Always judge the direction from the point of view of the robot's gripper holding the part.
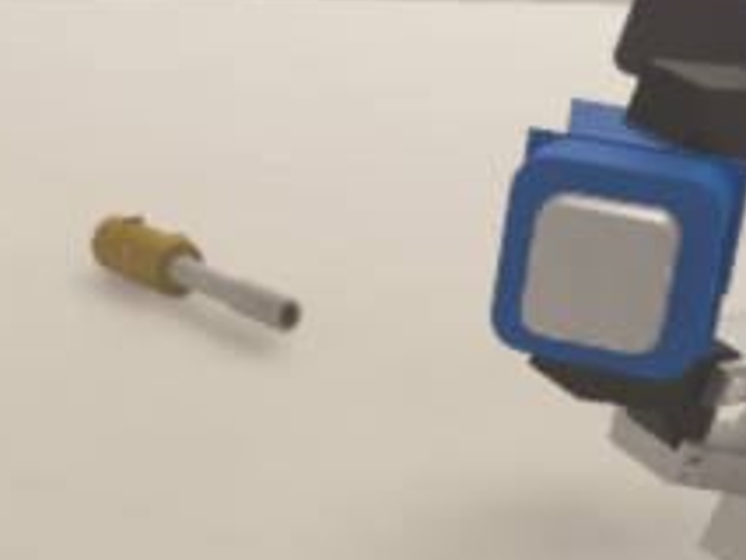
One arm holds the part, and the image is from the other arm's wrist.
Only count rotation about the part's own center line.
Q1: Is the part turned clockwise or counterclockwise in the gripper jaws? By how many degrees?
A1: Clockwise, 11 degrees
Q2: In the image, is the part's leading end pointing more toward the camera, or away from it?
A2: Toward
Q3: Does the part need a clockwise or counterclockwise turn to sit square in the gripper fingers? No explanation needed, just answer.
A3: Counterclockwise
